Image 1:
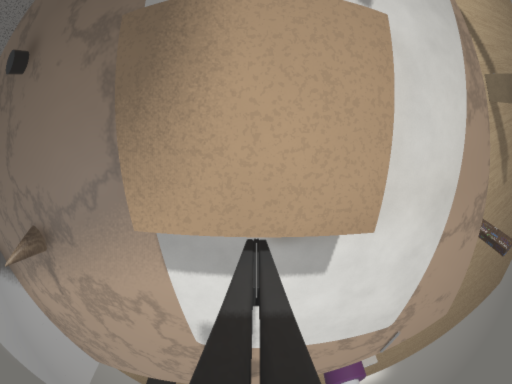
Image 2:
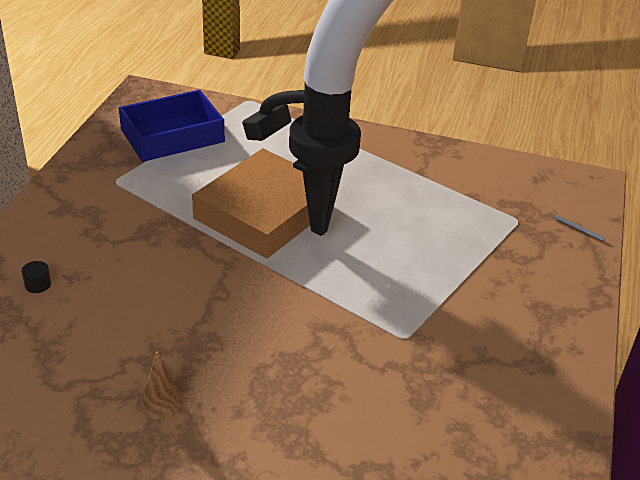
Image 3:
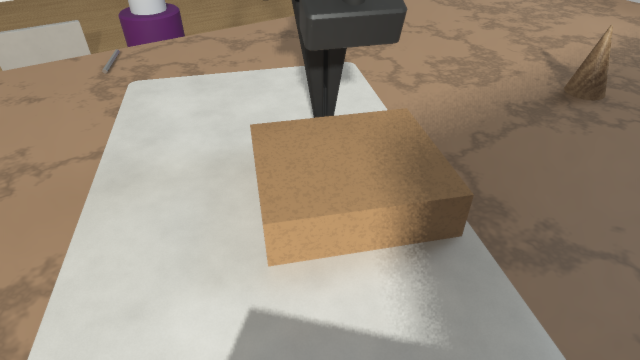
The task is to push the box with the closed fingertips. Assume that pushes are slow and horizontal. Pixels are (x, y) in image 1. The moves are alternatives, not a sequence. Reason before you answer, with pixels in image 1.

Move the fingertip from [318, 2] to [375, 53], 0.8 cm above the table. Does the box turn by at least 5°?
Center of mass: [253, 111]
Looking along the push, its line passes 8.0 cm left of the center of mass.
Pushing on the left turns it clockwise.
Answer: Yes

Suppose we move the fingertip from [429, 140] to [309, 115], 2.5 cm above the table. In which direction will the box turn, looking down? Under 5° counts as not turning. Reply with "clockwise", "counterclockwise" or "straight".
Center of mass: [253, 111]
The line of the push goes through the center of mass.
That leaves almost no lever to turn it.
Answer: straight

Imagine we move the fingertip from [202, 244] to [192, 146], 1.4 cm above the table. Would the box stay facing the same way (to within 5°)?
Center of mass: [253, 111]
Looking along the push, its line passes 3.3 cm left of the center of mass.
Pushing on the left turns it clockwise.
Answer: No

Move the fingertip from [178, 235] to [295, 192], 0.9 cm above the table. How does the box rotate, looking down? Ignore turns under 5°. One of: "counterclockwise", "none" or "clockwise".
Center of mass: [253, 111]
Looking along the push, its line passes 5.1 cm right of the center of mass.
Pushing on the right turns it counterclockwise.
Answer: counterclockwise

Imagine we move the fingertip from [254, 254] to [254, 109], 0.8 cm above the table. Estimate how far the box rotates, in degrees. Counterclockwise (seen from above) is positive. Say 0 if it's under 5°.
Center of mass: [253, 111]
The line of the push goes through the center of mass.
That leaves almost no lever to turn it.
Answer: 0

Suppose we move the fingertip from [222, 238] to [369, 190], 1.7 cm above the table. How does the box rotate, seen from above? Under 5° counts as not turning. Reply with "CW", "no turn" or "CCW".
Center of mass: [253, 111]
Looking along the push, its line passes 6.1 cm right of the center of mass.
Pushing on the right turns it counterclockwise.
Answer: CCW
